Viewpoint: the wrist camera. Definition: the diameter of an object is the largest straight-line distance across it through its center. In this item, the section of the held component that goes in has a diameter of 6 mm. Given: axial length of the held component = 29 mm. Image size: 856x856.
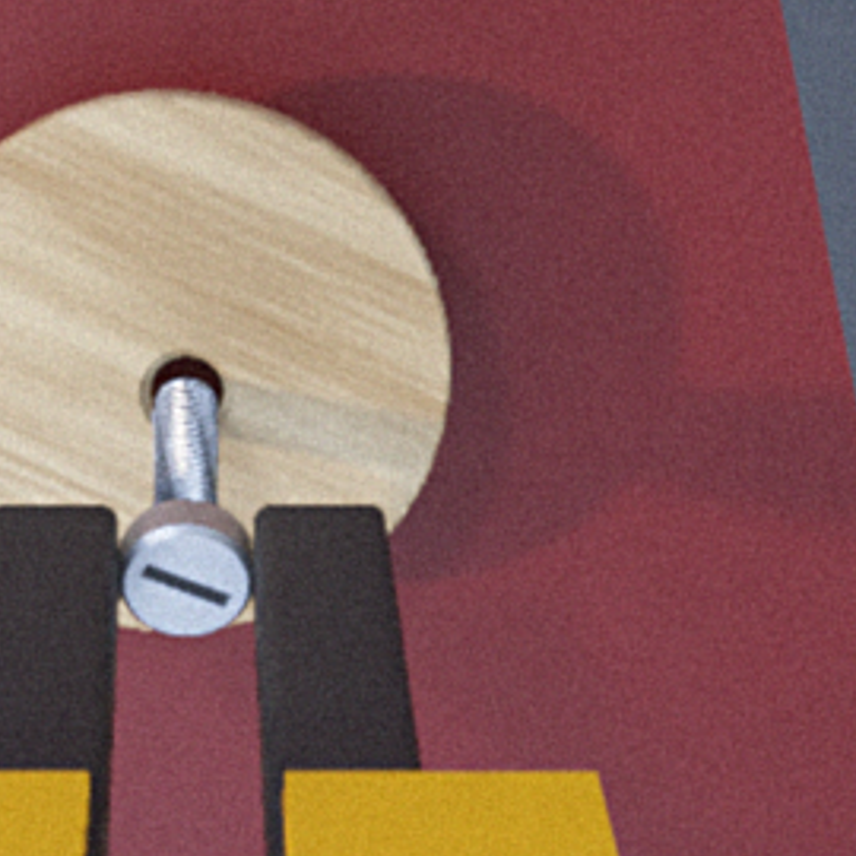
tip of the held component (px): (186, 404)
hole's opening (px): (186, 394)
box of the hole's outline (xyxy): [148, 358, 224, 430]
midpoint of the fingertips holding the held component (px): (186, 546)
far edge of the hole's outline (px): (181, 429)
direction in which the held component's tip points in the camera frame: [0.00, -0.55, 0.84]
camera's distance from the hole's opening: 19.7 cm
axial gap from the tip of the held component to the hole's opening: 0.7 mm
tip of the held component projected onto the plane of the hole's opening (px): (186, 402)

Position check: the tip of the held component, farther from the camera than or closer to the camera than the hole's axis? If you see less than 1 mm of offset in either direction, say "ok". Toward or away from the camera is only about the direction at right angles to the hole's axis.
ok

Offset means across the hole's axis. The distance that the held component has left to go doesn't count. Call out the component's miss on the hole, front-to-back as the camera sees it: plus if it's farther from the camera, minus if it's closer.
+0.7 mm

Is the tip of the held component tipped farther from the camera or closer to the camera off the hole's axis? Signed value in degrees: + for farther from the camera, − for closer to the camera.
-11

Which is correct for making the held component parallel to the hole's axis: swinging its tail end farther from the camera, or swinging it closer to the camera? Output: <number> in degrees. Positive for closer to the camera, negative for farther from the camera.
11

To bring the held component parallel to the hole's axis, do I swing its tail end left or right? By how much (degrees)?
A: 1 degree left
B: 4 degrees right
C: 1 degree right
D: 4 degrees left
D
